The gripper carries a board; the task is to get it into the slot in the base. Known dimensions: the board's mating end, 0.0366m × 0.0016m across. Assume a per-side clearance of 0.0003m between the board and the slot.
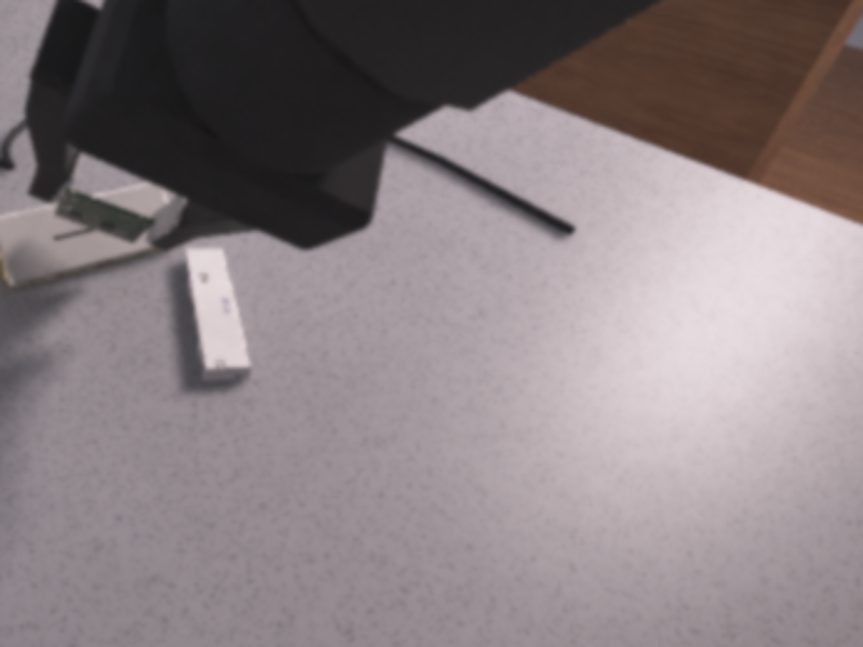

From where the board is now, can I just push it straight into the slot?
No. Tilt the board's rear end 7° to the right and 4° toward the top of the picture, pivoting on its leading end. Turn it 35° anticlockwise, as seen from its rear end. Shift the board 1 mm to the right and 1 mm toward the top of the picture. Then slide it straight in.
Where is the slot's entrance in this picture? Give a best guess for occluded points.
(93, 229)
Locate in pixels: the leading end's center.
(94, 228)
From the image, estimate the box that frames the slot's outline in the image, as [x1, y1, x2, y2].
[52, 217, 131, 241]
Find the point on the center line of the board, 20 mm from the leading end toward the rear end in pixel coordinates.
(100, 219)
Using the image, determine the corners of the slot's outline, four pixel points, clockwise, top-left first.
(52, 236), (130, 217), (131, 222), (54, 241)
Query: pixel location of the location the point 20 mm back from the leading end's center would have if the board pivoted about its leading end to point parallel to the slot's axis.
(106, 217)
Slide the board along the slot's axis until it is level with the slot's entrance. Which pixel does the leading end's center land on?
(91, 231)
